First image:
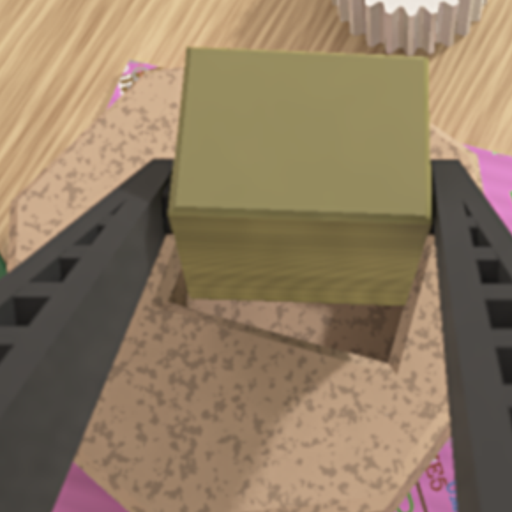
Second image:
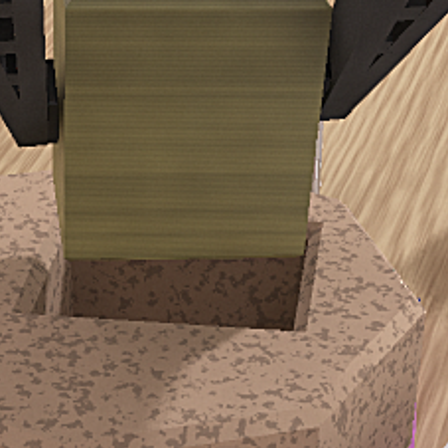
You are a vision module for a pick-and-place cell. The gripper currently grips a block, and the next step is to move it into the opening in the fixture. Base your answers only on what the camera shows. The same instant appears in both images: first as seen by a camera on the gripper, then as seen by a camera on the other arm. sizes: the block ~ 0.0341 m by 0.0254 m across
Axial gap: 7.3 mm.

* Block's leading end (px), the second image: (173, 219)
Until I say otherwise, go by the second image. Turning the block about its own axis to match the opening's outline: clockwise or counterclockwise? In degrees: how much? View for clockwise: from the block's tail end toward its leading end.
15 deg clockwise
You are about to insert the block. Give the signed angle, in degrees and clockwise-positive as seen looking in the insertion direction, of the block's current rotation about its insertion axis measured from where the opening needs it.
-15°
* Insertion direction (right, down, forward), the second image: [0.02, 0.77, 0.63]
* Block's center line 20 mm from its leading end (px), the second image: (180, 87)
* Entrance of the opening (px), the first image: (302, 247)
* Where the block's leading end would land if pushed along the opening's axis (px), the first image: (303, 246)
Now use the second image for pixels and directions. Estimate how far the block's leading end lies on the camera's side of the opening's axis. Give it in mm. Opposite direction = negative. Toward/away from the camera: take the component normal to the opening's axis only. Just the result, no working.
-0.3
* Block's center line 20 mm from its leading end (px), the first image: (303, 179)
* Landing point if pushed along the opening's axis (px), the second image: (173, 264)
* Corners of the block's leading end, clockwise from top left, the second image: (58, 184), (268, 182), (296, 257), (69, 261)
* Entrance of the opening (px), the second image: (173, 265)
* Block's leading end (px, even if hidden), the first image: (301, 229)
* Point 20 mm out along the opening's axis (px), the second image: (172, 138)
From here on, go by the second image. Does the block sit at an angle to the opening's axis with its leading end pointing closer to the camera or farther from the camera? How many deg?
0 deg
